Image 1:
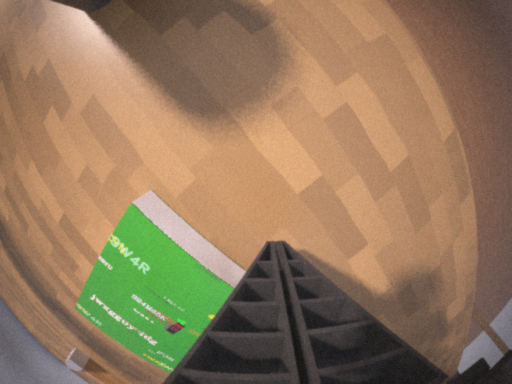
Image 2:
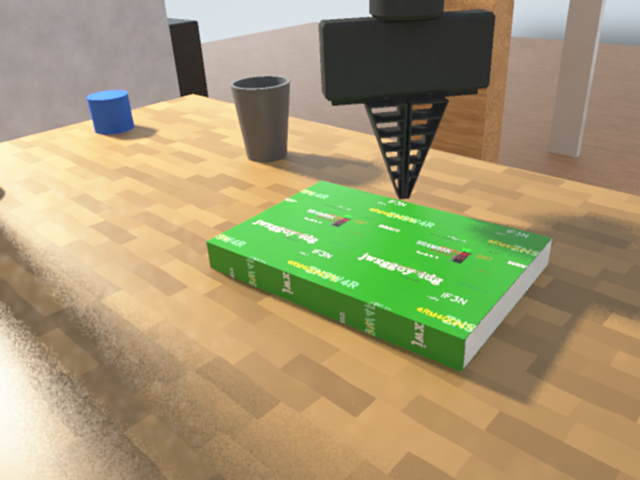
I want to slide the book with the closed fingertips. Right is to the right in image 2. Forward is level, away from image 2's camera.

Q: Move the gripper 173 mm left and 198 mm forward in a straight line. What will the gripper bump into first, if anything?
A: The cup
